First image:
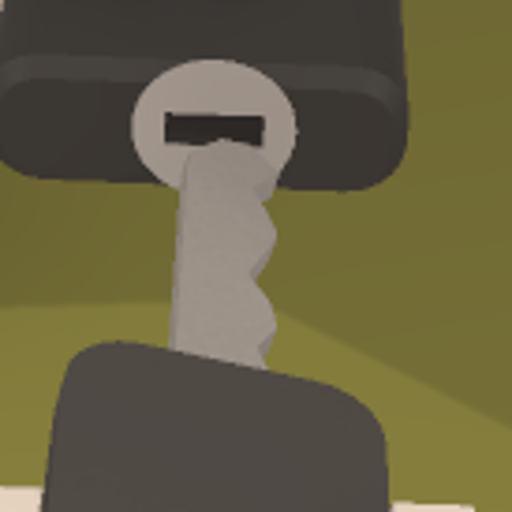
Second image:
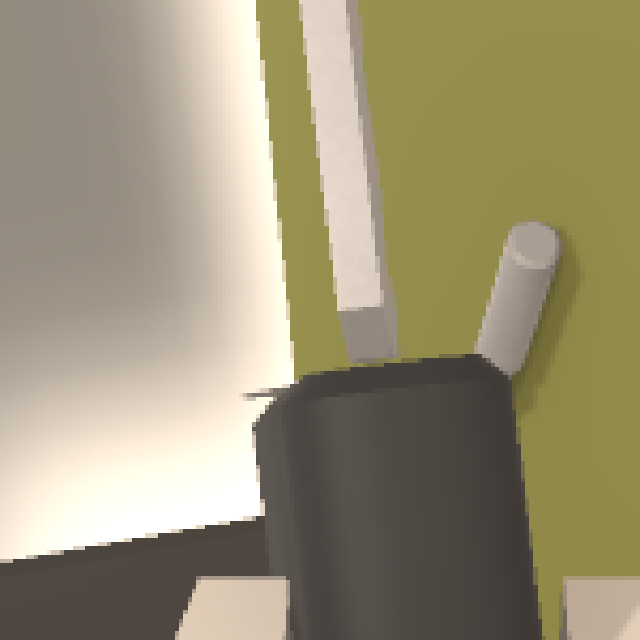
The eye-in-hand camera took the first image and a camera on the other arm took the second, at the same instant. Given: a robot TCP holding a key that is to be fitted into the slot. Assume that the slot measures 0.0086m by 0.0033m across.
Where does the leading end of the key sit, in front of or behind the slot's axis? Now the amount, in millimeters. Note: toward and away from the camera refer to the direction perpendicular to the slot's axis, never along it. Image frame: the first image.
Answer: 1 mm behind

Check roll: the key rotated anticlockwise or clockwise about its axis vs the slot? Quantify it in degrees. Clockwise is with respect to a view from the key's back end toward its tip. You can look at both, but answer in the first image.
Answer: 13° clockwise

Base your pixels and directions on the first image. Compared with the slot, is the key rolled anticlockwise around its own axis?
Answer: No
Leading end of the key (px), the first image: [232, 154]
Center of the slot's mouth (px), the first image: [214, 130]
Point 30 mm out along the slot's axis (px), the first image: [201, 361]
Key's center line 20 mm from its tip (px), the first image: [226, 303]
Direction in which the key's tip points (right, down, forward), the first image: [0.03, -0.69, 0.72]
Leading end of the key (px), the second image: [374, 360]
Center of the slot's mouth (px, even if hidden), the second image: [355, 383]
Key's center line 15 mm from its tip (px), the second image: [344, 120]
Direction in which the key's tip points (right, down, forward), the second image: [0.12, 0.99, 0.03]
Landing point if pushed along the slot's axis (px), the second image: [377, 382]
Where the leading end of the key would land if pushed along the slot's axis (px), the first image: [232, 145]
